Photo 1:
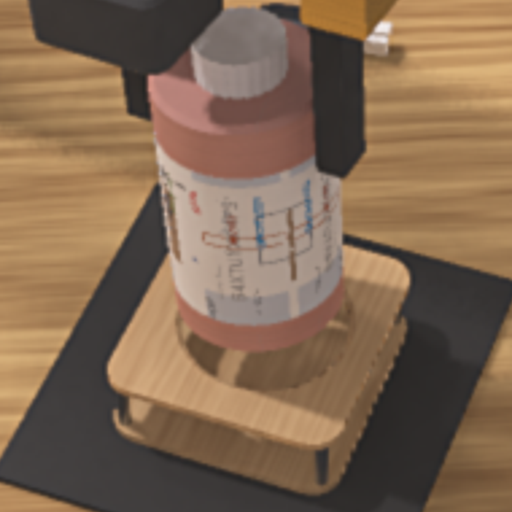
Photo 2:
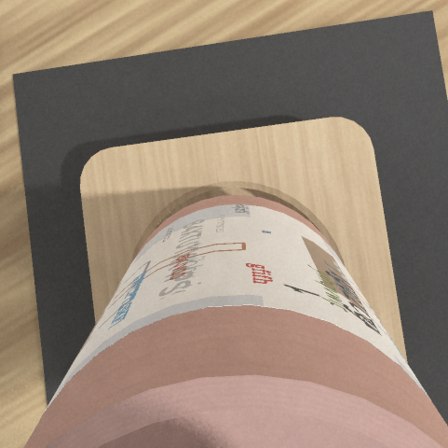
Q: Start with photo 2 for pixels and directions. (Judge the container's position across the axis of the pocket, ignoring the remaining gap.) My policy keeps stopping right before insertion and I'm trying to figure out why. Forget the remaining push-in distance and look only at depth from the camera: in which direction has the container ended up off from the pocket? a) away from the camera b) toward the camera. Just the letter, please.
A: b

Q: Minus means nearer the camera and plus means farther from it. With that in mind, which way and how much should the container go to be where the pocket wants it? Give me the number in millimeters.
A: +1.3 mm

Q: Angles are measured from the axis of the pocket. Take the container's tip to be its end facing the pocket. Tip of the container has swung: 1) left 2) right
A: 1

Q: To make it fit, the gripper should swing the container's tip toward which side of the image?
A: Right

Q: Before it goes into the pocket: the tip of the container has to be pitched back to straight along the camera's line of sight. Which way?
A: Away from the lens

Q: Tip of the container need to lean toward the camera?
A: No

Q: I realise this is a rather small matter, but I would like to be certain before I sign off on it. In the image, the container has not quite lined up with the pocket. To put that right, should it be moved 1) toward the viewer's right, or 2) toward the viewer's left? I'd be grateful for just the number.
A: 2

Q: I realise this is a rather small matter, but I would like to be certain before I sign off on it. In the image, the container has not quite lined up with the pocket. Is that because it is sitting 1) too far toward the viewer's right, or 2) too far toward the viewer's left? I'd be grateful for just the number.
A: 1

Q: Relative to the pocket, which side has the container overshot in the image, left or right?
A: Right
